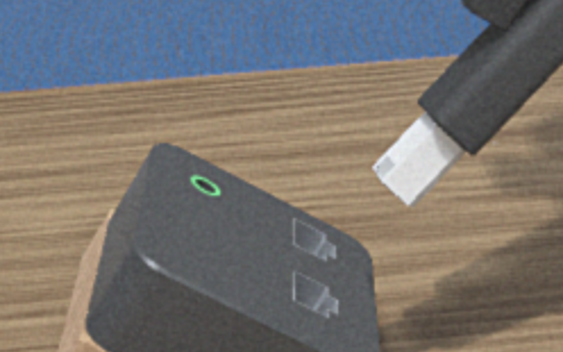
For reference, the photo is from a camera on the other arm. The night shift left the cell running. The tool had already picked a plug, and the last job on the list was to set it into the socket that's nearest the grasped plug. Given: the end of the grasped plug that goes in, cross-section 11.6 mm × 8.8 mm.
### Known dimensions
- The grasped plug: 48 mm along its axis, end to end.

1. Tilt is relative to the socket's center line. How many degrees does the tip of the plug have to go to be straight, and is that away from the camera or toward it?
14°, away from the camera

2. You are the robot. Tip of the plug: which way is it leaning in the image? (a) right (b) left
b

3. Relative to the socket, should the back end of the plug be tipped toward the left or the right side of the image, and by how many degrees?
Toward the left side, 11 degrees

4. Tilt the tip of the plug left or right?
Right

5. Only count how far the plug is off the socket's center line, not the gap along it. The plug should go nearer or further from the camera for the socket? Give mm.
Nearer, 6.8 mm.

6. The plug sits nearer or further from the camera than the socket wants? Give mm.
Further, 6.8 mm.

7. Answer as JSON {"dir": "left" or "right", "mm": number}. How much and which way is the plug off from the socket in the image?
{"dir": "right", "mm": 1.5}

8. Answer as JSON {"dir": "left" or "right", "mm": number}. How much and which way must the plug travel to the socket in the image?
{"dir": "left", "mm": 1.5}
